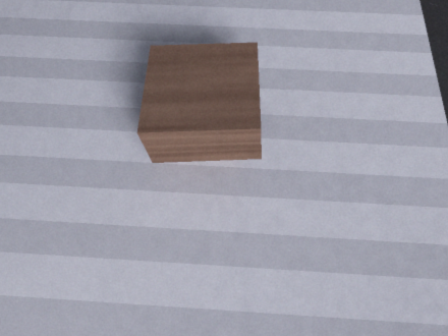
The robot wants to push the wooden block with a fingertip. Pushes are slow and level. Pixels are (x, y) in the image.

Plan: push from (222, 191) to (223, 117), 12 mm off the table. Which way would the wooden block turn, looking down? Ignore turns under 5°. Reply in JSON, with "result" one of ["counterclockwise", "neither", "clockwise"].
{"result": "counterclockwise"}
